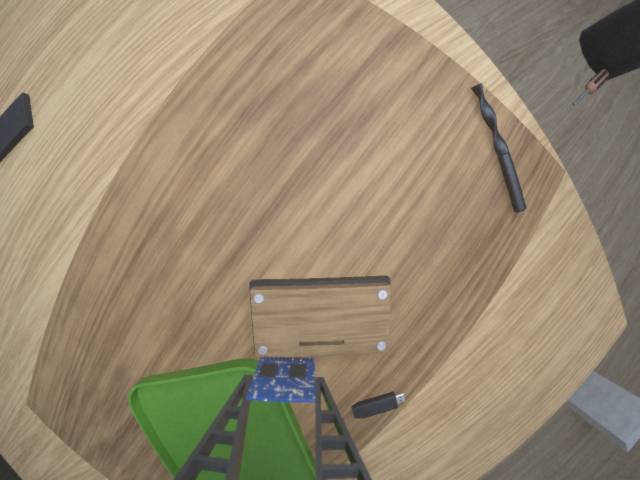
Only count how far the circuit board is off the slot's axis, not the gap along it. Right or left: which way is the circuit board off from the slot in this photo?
It's off to the left.
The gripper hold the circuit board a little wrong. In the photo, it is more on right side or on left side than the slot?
Left side
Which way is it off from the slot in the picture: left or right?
Left
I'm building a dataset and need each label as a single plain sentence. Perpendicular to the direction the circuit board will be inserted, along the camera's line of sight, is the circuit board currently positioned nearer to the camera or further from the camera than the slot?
It is positioned nearer to the camera.
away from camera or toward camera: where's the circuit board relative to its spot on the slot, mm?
toward camera, 9.7 mm
